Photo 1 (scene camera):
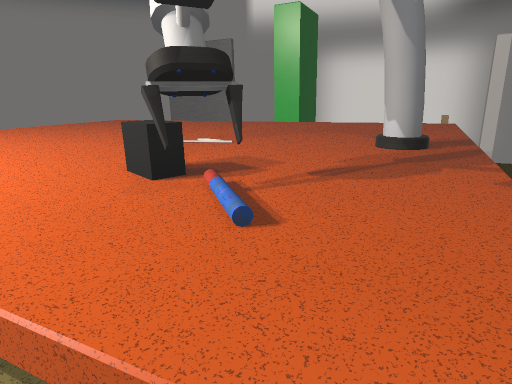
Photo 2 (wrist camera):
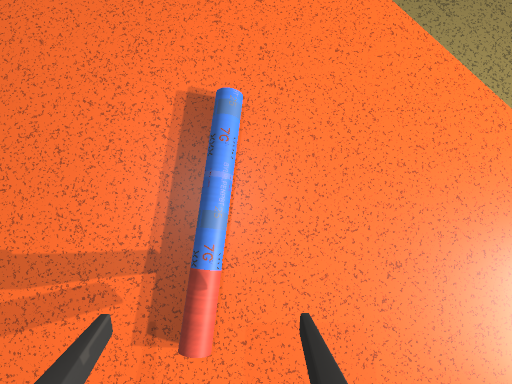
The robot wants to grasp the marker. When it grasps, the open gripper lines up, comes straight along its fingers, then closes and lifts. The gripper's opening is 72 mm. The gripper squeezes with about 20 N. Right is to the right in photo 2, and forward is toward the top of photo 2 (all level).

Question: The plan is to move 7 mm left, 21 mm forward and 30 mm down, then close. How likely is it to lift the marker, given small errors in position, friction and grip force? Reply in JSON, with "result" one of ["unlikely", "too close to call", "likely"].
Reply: {"result": "too close to call"}

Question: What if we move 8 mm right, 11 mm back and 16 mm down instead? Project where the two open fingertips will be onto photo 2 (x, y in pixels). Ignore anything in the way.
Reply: (144, 341) and (311, 339)

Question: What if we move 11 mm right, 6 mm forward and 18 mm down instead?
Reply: (155, 299) and (316, 298)
